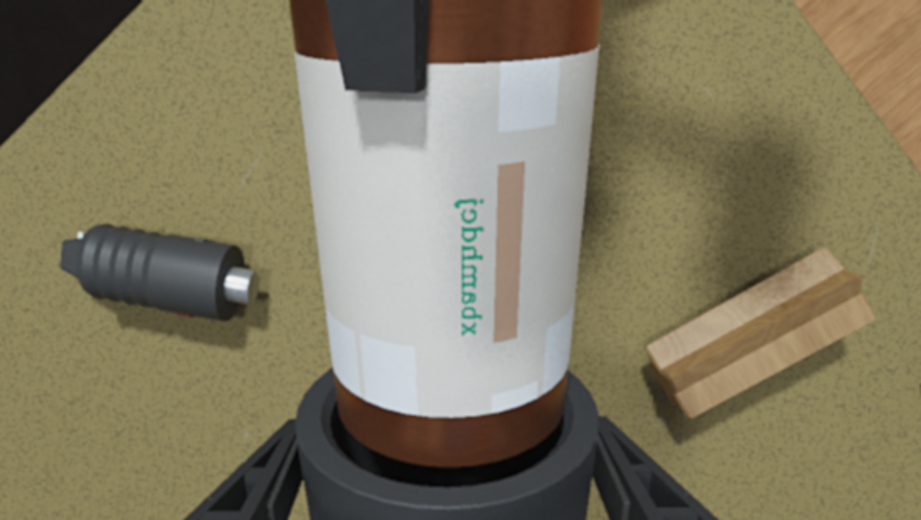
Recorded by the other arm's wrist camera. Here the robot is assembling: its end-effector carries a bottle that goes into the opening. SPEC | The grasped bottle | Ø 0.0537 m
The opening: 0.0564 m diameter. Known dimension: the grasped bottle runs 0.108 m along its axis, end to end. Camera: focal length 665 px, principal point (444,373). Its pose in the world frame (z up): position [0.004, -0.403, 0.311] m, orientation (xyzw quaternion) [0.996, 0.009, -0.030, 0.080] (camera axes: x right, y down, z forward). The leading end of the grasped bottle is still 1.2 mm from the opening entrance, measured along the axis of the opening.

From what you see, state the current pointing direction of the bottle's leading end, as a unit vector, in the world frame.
[0.01, -0.93, -0.38]
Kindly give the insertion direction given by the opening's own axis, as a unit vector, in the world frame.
[0.00, -0.93, -0.37]
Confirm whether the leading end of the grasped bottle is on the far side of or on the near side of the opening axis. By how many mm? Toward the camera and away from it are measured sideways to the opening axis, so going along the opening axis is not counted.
Near side, 0.3 mm
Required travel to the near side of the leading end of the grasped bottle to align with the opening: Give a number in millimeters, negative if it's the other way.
-0.3
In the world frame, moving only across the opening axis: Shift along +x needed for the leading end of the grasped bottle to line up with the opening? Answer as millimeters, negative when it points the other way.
-1.0
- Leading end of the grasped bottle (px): (451,401)
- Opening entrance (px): (446,405)
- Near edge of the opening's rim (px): (447,481)
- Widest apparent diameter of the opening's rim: 236 px
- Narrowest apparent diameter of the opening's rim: 131 px
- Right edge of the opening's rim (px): (563,404)
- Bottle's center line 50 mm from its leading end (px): (448,194)
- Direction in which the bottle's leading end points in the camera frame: [0.02, 0.85, 0.52]
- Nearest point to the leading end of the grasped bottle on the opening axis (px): (446,400)
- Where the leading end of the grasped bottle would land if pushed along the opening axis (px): (451,405)
